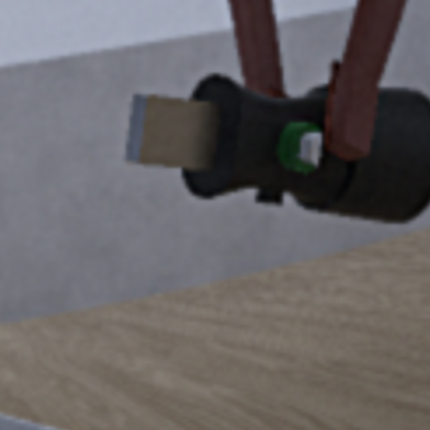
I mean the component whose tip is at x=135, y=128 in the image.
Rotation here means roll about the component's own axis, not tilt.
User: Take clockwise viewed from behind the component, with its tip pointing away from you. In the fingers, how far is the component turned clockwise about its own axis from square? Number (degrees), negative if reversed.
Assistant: -18
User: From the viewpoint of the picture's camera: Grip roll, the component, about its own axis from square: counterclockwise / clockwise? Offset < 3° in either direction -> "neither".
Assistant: Clockwise
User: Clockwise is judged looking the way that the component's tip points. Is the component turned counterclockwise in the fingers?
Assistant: Yes
